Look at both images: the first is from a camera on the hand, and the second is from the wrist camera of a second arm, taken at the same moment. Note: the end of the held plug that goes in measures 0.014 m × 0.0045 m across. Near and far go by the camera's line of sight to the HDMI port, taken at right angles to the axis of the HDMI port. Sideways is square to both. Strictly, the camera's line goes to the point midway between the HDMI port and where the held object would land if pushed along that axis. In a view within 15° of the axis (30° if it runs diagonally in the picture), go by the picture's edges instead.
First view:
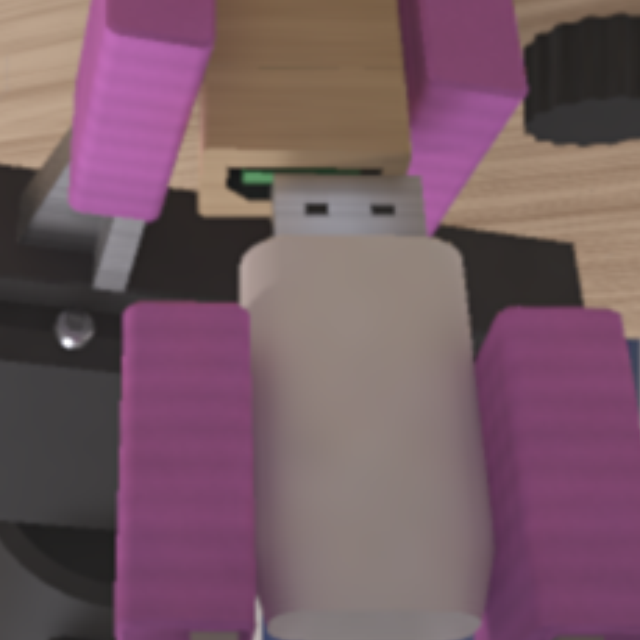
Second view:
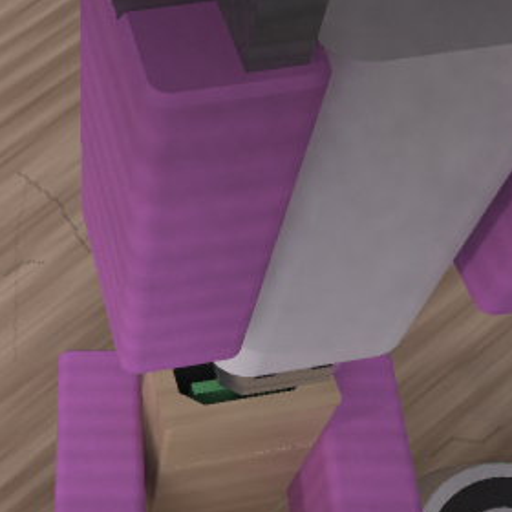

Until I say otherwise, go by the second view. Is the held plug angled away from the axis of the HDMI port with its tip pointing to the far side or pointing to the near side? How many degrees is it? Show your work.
Tip at [279, 371]
30 mm back along its center line: [365, 171]
If it were straight, that would be at [365, 171]
The difference has a component of 0.0 px to the far side
At about 9.57 px/mm, that's 0.0 / 9.57 = 0.0 mm
Its tail end leans asin(0.0 / 30) = 0° that way
Answer: 0 degrees
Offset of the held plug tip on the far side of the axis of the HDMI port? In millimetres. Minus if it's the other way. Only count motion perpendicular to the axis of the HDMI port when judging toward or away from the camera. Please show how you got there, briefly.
The second view: tip at [279, 371], HDMI port at [243, 377]
The first view: tip at [343, 187], HDMI port at [302, 184]
Let g be the gap along the axis, d the offset away from the second view's camera, and s the offset to the right in the second view
s ≈ 3.4 mm
In the second view it looks 1.8 mm out along the axis: 0.53 g + 0.85 d - 0.03 s = 1.8
In the first view it looks 0.6 mm out along the axis: 0.79 g - 0.45 d + 0.41 s = 0.6
Solving: g = 0.2 mm, d = 2.1 mm
Answer: +2.1
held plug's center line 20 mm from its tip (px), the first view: [355, 368]
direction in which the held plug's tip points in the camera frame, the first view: [0.01, -0.90, 0.44]
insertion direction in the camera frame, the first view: [0.01, -0.90, 0.44]
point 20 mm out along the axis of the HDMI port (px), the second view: [283, 261]
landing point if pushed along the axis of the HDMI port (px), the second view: [278, 372]
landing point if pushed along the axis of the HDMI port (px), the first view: [343, 186]
